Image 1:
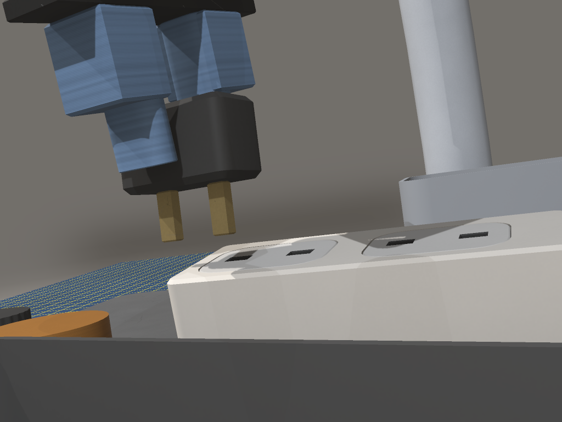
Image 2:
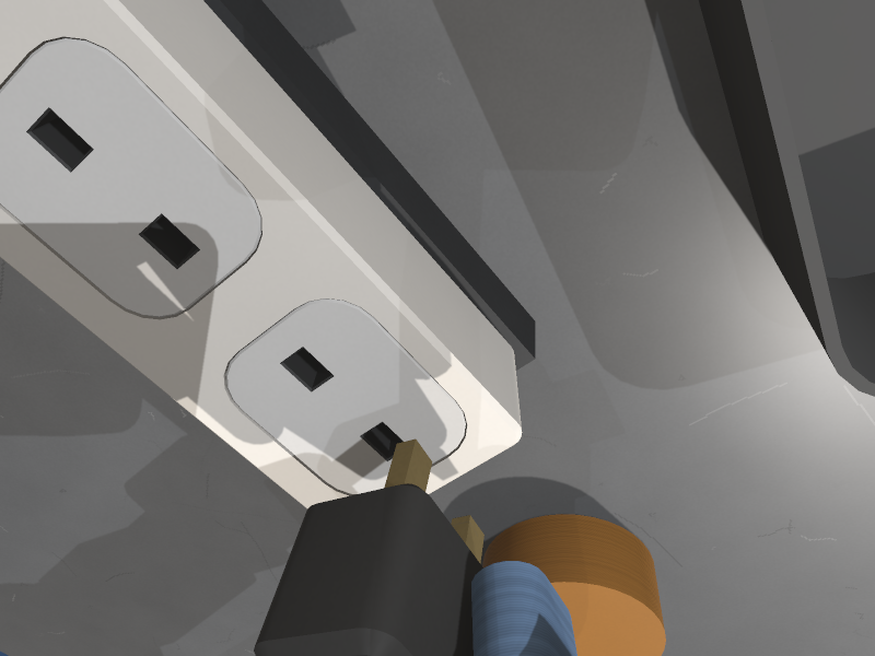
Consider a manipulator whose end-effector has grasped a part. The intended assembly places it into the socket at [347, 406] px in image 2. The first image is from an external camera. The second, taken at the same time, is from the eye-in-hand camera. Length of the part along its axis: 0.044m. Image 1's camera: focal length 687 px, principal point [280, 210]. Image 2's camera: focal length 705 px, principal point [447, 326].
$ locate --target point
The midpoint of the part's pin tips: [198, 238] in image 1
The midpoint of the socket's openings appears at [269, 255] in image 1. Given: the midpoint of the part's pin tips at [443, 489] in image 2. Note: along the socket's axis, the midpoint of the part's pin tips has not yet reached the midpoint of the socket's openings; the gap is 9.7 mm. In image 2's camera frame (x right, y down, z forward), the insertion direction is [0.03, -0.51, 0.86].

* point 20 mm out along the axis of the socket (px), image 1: [258, 196]
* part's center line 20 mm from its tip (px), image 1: [191, 178]
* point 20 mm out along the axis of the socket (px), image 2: [329, 479]
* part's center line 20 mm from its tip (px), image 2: [424, 583]
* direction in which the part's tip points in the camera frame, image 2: [0.15, -0.60, 0.78]
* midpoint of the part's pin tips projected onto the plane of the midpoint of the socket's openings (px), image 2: [444, 454]
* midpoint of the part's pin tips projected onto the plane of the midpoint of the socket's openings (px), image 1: [203, 266]
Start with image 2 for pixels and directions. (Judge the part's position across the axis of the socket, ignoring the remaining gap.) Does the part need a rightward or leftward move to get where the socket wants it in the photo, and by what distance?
Leftward, 20.2 mm
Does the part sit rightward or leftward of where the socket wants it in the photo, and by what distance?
Rightward, 20.2 mm
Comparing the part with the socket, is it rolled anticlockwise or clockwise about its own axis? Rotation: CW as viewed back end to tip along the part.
clockwise
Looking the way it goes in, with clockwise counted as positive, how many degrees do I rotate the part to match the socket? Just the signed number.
-12
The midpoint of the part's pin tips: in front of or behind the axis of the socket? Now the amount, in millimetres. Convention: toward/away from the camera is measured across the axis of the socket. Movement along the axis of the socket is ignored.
8.9 mm behind
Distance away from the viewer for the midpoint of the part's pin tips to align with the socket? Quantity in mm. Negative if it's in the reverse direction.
-8.9
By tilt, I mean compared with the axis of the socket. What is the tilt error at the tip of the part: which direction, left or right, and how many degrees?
Right, 6°
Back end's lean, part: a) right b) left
b
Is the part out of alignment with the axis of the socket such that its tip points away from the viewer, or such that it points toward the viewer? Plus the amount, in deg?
8° toward
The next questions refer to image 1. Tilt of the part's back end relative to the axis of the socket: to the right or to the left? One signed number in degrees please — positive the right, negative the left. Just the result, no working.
4
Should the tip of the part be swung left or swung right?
It should be swung right.
